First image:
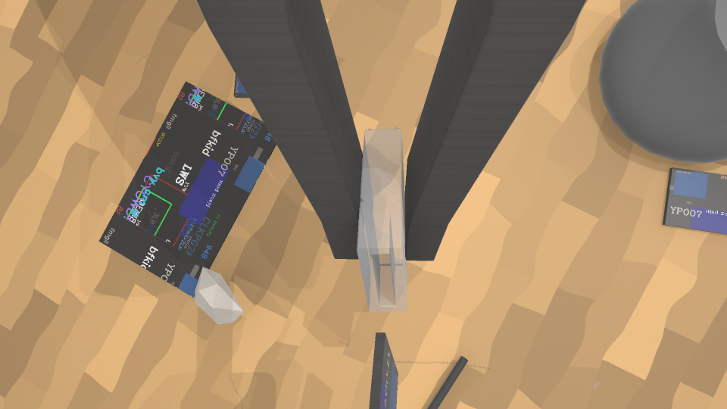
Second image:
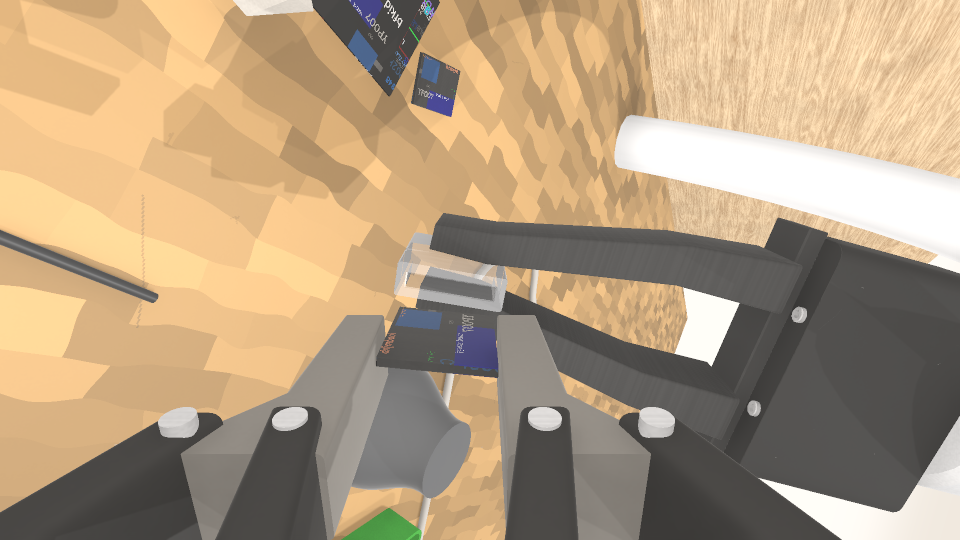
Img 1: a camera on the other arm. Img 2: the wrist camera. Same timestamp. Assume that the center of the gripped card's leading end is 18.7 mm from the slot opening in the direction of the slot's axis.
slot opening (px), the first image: (383, 282)
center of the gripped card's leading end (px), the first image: (388, 353)
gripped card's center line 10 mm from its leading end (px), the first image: (384, 398)
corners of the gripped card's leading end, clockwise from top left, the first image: (375, 332), (385, 332), (398, 372), (390, 372)
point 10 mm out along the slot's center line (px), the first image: (383, 319)
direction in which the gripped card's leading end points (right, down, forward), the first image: [0.10, -0.79, 0.61]
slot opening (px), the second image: (450, 287)
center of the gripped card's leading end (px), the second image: (446, 314)
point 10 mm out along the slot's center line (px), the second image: (448, 298)
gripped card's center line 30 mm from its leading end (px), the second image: (438, 363)
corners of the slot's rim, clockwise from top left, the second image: (407, 272), (495, 287), (492, 301), (405, 286)
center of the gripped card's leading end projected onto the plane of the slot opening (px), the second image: (449, 291)
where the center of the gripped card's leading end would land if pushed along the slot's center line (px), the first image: (388, 282)

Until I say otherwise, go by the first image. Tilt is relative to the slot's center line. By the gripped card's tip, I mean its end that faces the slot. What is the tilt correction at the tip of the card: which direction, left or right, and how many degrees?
Left, 3°

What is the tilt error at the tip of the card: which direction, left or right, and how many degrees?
Right, 3°

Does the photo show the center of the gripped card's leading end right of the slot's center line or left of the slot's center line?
right

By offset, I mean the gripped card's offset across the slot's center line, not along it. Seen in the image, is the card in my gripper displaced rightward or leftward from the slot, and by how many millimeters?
Rightward, 1.3 mm

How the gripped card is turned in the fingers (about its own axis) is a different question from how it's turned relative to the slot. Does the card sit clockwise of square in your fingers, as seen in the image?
Yes

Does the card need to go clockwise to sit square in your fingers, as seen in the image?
No

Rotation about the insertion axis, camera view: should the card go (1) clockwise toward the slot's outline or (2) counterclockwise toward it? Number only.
1

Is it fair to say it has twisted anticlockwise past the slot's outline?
Yes
